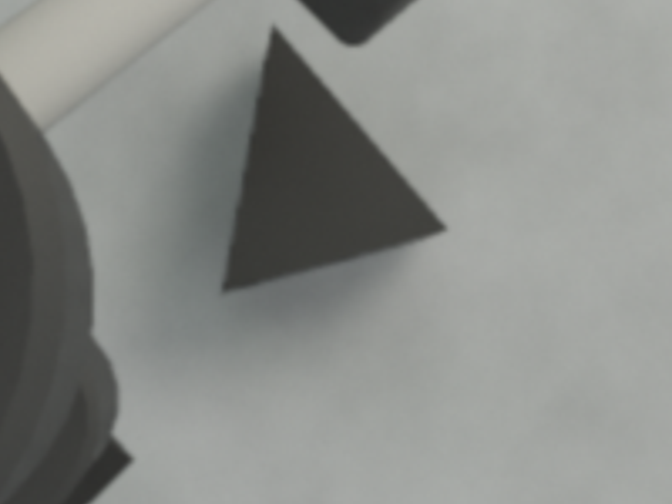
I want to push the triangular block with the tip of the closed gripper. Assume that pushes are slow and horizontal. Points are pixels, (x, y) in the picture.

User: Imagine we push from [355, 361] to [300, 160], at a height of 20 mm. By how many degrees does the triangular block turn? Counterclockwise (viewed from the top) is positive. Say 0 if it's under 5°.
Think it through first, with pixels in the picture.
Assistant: In the picture, it goes mostly up.
The center of mass is at [308, 188].
The push's line passes through the center of mass.
Pushing up, through the center of mass, slides it with almost no turn.
Answer: 0
